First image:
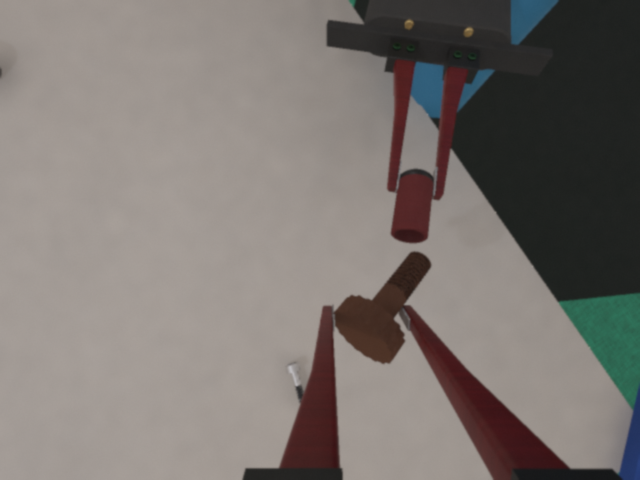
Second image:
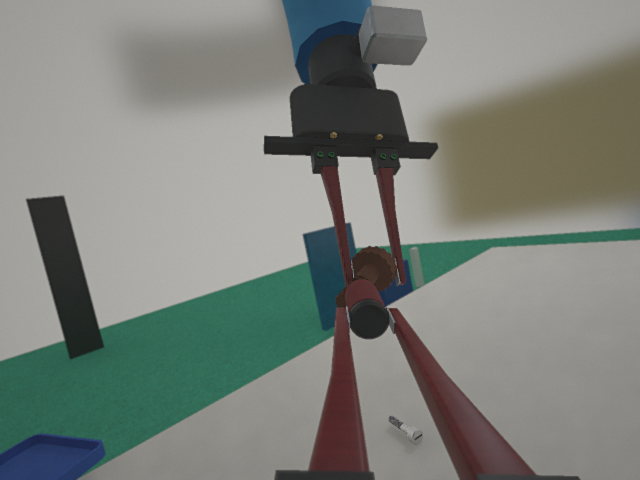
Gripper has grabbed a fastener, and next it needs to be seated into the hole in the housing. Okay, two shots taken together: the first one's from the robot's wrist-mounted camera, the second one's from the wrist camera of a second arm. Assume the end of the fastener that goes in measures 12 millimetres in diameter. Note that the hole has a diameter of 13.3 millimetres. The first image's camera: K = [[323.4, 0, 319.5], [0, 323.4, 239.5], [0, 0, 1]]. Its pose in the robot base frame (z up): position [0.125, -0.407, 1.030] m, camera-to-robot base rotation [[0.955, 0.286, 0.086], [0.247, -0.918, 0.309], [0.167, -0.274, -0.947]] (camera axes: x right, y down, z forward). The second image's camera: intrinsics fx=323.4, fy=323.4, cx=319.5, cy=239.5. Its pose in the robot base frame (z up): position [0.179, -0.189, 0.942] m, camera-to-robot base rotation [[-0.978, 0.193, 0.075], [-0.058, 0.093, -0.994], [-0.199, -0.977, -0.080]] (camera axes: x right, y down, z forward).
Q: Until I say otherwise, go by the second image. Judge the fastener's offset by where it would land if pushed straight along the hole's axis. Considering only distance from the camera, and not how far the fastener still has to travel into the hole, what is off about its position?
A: It is too far from the camera
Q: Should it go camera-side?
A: Yes.
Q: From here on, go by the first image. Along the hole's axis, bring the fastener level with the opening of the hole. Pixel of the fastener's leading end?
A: [421, 245]
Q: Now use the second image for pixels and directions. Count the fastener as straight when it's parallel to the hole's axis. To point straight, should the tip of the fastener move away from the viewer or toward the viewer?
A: toward
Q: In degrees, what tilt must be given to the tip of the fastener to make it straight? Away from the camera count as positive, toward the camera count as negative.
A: -7°
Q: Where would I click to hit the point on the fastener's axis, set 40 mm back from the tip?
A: [371, 271]
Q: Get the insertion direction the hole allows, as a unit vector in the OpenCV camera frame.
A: [-0.02, 0.17, -0.99]
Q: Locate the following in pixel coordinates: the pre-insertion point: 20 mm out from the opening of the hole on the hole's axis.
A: [357, 283]
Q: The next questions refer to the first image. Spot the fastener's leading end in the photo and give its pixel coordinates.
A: [420, 260]
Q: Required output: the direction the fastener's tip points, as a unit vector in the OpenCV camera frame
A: [0.64, -0.61, 0.48]
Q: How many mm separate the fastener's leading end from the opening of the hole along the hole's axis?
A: 8 mm
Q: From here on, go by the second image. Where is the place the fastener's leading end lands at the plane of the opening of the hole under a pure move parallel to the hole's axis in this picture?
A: [345, 309]
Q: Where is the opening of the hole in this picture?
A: [361, 295]
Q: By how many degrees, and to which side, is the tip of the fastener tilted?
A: 29° to the left
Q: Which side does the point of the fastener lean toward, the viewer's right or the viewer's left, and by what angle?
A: The viewer's left, 29°
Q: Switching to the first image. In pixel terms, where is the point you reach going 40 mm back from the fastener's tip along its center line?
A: [372, 323]
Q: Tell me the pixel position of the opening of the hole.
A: [408, 235]
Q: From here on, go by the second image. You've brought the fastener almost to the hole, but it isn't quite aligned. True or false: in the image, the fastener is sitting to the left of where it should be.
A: True
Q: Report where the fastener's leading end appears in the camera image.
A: [344, 303]
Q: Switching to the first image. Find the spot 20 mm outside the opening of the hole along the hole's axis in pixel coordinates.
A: [403, 277]
